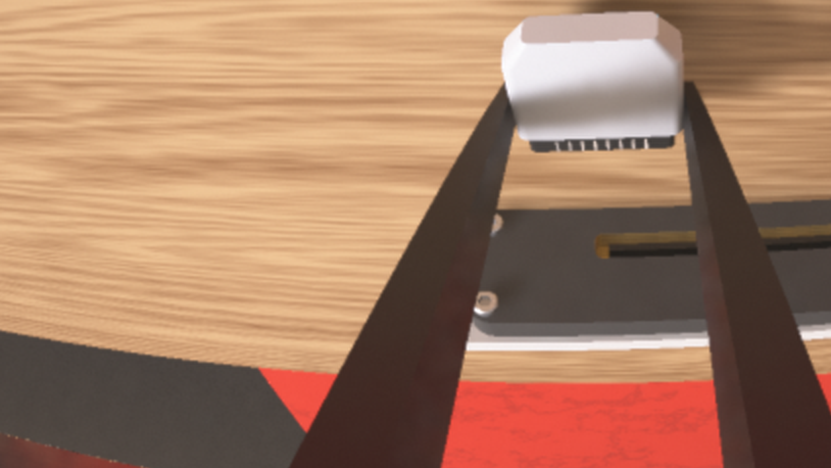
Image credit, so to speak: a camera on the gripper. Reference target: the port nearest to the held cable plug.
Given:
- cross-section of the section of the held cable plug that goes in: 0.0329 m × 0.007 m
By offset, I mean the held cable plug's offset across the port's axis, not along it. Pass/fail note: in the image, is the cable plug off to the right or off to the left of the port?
Off to the left
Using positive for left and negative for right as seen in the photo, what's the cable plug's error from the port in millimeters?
+13.7 mm
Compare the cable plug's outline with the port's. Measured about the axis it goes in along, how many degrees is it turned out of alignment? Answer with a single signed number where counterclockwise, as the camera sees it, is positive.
-2 degrees
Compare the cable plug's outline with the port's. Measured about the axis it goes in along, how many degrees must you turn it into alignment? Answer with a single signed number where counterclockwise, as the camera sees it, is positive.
+2 degrees
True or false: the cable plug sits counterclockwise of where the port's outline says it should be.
False.
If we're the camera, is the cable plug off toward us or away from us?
toward us
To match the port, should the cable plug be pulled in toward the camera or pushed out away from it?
Pushed out
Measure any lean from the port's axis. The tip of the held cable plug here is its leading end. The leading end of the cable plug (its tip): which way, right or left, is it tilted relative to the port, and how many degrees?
Right, 3°
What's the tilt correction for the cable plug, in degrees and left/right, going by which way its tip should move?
3° left
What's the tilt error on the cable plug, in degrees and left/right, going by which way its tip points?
3° right
